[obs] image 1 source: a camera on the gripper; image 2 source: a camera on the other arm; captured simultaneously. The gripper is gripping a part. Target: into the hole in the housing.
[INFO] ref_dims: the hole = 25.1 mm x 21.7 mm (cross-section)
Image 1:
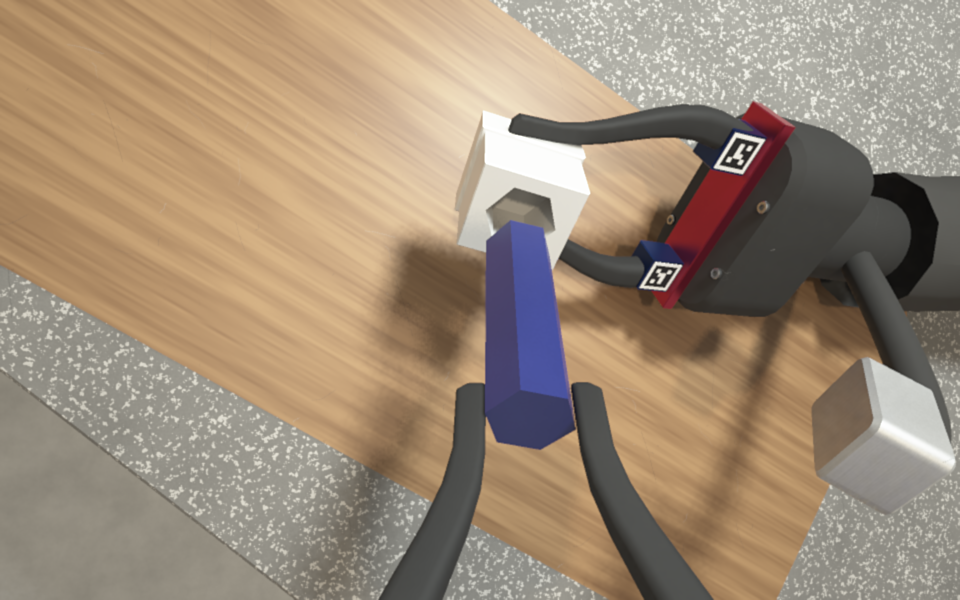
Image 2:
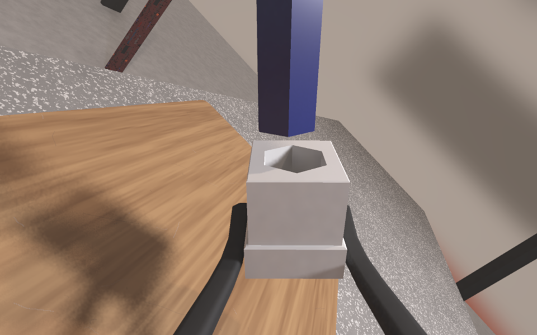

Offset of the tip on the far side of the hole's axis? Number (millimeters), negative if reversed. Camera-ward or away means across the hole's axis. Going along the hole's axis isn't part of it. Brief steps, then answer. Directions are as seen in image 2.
Image 2: tip at [285, 126], hole at [294, 157]
Image 1: tip at [518, 248], hole at [520, 220]
Let g be the gap along the axis, d the offset away from image 2's camera, and s the offset to the right in image 2
s ≈ -3.6 mm
In image 2 it looks 10.8 mm out along the axis: 0.91 g + 0.41 d + 0.01 s = 10.8
In image 1 it looks -1.7 mm across the axis (right is positive): -0.88 d + 0.47 s = -1.7
Solving: g = 11.9 mm, d = 0.0 mm
Final answer: 0.0

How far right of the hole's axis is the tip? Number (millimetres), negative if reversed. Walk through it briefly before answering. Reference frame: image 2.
Tip at [285, 126], hole at [294, 157]
Gap along the axis ≈ 11.9 mm
Pushed straight in, it lands at [284, 157]
Its miss has a component of 9.9 px left
Scale that way ≈ 2.74 px/mm
Offset = 9.9 / 2.74 = 3.6 mm
Final answer: -3.6

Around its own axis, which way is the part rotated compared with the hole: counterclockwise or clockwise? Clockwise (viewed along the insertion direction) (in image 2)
Counterclockwise

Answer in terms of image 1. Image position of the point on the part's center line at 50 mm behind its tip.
[526, 356]

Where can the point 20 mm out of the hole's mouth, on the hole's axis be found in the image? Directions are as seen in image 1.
[523, 253]

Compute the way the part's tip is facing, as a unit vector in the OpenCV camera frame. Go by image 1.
[0.01, -0.62, 0.78]

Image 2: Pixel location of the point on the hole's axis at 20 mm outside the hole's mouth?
[296, 103]

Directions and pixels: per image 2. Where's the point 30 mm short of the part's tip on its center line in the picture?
[287, 33]

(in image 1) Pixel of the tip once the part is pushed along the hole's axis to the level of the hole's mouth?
[516, 228]
